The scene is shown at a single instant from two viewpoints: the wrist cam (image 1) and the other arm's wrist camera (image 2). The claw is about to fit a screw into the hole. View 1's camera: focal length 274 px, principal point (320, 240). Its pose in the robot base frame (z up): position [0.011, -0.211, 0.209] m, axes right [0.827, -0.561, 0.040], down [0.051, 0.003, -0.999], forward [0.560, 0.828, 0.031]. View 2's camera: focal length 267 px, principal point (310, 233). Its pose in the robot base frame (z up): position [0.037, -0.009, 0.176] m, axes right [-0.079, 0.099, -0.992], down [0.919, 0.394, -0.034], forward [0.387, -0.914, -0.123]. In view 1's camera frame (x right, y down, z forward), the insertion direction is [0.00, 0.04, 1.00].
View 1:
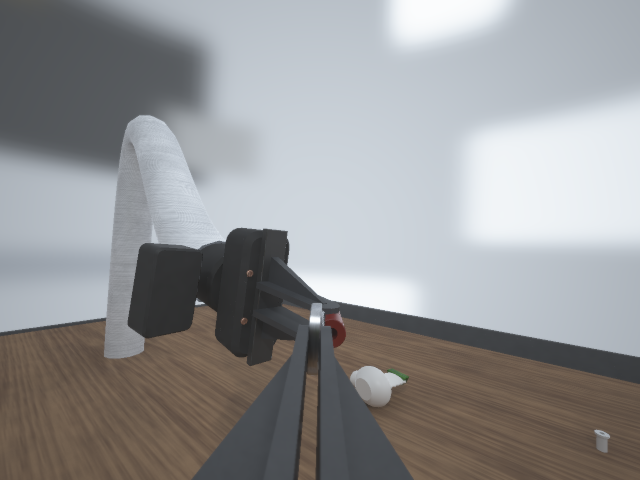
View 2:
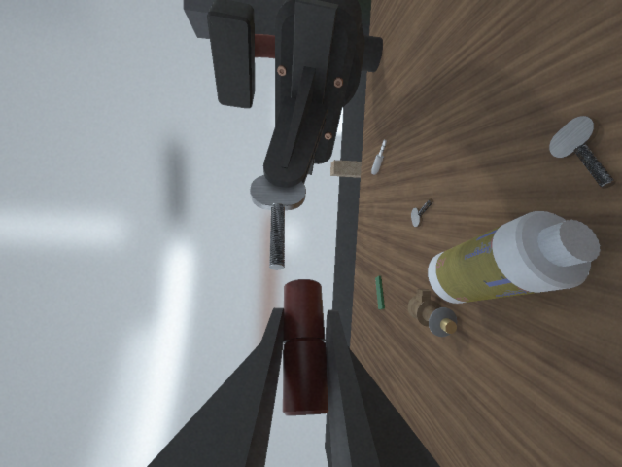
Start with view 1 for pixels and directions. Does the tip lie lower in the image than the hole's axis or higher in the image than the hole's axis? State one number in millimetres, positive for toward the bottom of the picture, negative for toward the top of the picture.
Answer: -10.5
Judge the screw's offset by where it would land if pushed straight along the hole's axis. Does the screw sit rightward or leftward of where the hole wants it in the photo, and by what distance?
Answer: Leftward, 6.2 mm
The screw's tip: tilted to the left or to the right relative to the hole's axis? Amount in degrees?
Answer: Right, 3°
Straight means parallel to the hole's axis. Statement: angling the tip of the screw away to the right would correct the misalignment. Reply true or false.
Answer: false
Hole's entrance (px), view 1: (331, 333)
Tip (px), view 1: (319, 315)
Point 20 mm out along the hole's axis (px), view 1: (333, 347)
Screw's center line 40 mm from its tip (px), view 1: (314, 340)
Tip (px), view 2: (277, 267)
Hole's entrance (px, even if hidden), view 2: (302, 286)
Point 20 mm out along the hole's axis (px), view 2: (301, 242)
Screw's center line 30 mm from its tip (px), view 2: (278, 203)
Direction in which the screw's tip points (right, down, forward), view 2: [0.05, 0.87, -0.50]
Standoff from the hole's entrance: 4.8 mm
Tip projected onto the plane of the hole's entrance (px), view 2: (276, 279)
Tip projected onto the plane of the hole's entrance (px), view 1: (319, 313)
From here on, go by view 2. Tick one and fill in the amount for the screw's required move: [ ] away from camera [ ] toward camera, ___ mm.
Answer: Away from camera, 7.2 mm
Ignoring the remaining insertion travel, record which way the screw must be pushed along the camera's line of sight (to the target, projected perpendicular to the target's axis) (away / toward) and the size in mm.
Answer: Away, 7.2 mm
